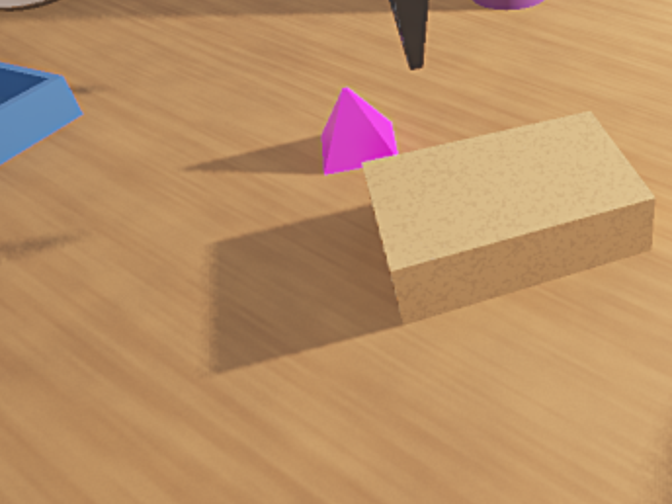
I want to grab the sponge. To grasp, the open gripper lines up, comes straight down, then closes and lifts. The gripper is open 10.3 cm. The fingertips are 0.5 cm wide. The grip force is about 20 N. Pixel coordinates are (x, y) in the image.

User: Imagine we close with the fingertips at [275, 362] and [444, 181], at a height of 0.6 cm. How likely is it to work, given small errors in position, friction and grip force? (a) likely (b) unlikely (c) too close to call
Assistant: b
